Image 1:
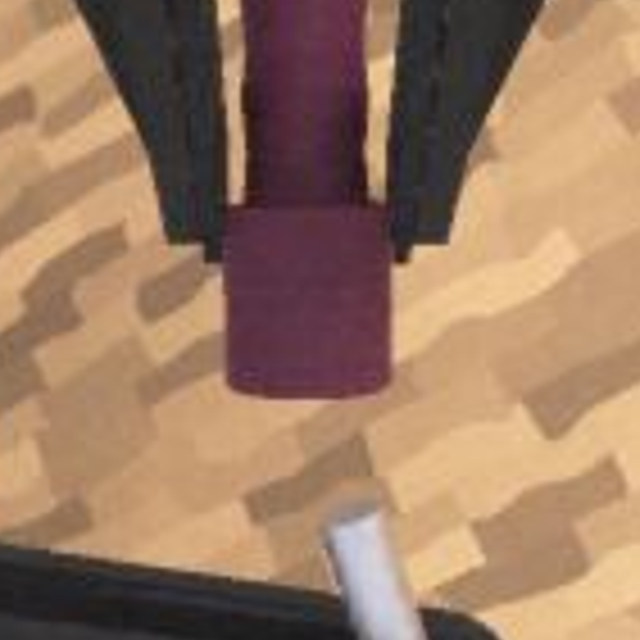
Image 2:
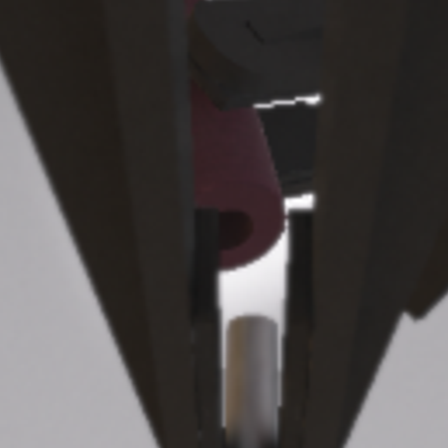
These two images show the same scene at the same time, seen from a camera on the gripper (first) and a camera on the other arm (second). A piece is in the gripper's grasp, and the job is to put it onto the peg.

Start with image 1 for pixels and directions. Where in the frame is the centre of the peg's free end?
x=349, y=513
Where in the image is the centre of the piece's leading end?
x=309, y=385
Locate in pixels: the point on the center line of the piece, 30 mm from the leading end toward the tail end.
x=303, y=15
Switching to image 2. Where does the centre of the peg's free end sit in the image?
x=252, y=326
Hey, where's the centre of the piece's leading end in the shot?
x=227, y=230
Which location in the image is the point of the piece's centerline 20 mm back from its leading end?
x=193, y=102
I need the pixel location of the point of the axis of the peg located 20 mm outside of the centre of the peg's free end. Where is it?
x=253, y=164
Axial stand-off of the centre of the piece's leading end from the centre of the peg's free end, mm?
10 mm
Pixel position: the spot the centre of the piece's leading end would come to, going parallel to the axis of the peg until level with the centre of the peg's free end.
x=225, y=317
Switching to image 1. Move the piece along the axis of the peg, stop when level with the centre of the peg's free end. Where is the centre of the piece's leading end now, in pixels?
x=347, y=500
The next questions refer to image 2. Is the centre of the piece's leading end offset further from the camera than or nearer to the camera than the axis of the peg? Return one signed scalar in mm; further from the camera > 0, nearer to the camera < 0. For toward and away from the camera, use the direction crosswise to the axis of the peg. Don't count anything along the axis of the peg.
-2
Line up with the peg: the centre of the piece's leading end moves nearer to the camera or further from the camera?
Further
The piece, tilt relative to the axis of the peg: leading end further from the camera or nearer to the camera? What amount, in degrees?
Nearer, 13 degrees
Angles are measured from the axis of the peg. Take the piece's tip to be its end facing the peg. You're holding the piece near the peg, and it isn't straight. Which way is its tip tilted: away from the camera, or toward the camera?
toward
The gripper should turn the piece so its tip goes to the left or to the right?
So the tip goes to the left.
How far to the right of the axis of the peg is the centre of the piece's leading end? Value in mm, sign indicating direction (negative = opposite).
-3
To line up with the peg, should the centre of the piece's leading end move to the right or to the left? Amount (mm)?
Right, 3 mm
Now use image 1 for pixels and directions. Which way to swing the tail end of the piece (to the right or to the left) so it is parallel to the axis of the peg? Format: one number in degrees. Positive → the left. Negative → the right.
17
